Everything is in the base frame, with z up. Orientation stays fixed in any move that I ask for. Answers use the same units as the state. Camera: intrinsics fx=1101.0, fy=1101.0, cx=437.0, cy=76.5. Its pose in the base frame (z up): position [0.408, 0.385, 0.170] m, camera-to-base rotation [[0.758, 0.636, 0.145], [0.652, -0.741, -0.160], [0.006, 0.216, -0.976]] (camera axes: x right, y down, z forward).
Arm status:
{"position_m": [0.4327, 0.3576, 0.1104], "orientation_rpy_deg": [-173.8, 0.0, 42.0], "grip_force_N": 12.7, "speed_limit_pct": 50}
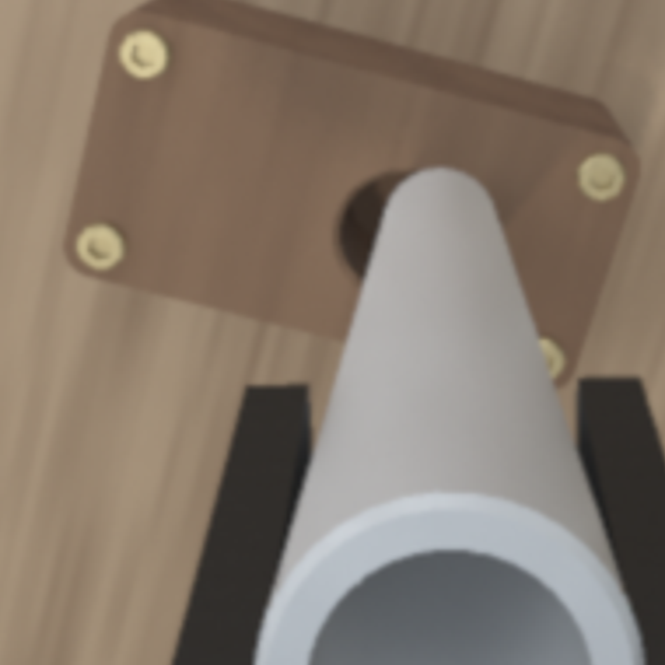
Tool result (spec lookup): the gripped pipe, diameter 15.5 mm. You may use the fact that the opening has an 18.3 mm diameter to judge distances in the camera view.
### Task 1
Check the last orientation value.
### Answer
[-173.8, 0.0, 42.0]

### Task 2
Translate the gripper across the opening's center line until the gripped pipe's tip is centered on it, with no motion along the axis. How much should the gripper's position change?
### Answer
[-0.0022, -0.0052, 0.0000]

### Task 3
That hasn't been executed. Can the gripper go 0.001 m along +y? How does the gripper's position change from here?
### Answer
[0.0000, 0.0010, 0.0000]
